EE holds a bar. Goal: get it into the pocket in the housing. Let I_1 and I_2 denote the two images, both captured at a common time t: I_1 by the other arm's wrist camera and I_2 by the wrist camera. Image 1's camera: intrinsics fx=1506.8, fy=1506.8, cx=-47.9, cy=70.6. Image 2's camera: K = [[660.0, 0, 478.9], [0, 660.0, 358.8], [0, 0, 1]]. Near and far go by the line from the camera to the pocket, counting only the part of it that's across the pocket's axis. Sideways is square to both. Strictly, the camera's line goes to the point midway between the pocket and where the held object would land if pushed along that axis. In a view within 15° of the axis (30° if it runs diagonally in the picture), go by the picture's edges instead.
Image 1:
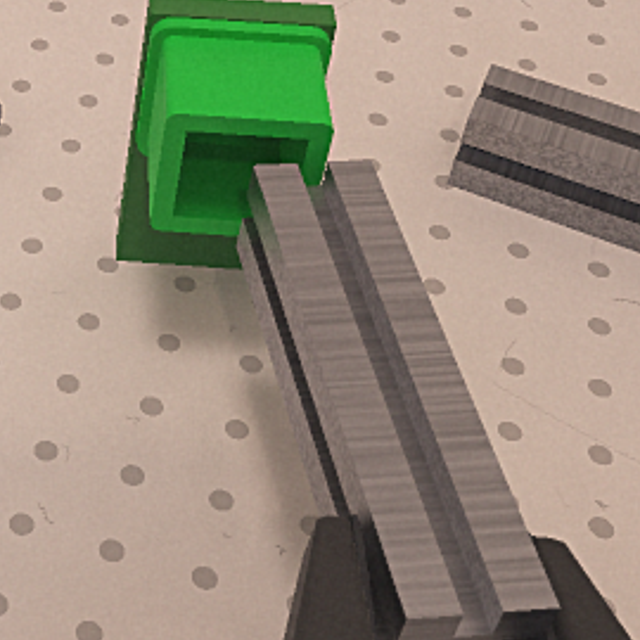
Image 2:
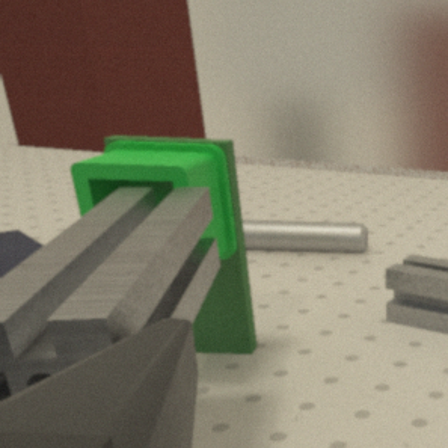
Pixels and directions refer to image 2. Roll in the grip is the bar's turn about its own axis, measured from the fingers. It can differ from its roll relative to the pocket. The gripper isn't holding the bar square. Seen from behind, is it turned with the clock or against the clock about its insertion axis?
It's turned against the clock.

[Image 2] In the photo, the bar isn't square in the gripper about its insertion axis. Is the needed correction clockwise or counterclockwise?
Clockwise

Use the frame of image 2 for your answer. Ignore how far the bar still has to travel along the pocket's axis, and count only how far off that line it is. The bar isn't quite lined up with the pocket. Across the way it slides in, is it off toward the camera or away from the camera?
toward

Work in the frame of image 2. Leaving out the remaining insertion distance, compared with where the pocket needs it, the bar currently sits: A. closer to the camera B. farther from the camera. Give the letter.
A

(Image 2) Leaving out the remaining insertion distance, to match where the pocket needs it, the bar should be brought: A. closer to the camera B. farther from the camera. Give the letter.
B

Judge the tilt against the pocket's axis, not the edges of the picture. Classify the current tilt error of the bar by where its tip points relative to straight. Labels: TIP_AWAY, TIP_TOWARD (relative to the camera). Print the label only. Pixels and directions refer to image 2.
TIP_AWAY

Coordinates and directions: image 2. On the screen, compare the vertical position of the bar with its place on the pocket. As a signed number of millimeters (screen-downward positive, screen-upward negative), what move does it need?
-5.4 mm

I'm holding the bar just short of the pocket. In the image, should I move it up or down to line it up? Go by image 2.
up

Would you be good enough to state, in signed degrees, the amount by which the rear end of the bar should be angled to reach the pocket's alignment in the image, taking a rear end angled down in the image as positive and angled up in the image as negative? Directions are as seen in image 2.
-5.8°
